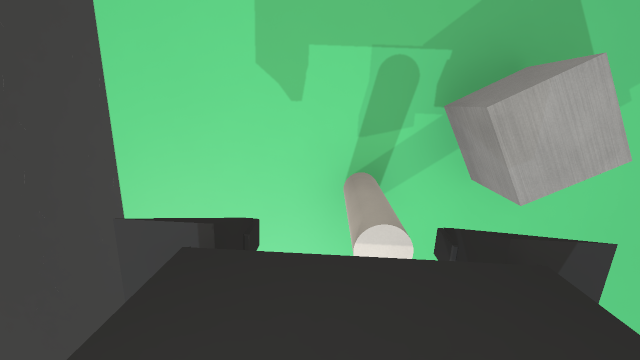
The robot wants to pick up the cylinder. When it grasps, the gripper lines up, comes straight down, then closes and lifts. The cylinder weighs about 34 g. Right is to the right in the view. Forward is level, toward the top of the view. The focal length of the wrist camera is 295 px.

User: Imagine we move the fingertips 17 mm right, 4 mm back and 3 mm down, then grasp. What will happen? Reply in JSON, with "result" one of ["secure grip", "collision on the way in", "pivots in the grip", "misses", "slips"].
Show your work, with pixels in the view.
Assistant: Open fingertips: (298, 237) and (469, 246)
Their height above the table: 74 mm
Way in: clear.
The fingers overlap it by 15 mm from their tips.
Width at the pads: 23 mm
Once gripped, the pads press on it head-on.
Weight: about 34 g
Center of mass: (368, 212), 3 mm horizontally from the middle of where it's gripped
The pads can hold that.
Answer: {"result": "secure grip"}

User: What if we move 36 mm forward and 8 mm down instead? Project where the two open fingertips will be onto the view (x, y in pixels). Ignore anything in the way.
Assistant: (259, 147) and (436, 155)

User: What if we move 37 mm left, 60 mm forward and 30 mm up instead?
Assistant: (97, 82) and (360, 93)

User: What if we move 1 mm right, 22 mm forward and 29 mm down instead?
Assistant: (273, 168) and (422, 174)

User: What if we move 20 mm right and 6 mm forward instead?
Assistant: (306, 219) and (485, 228)

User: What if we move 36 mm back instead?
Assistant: (263, 302) and (427, 312)

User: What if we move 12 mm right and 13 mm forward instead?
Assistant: (287, 204) and (467, 212)

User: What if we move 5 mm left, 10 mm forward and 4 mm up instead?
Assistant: (245, 212) and (429, 221)
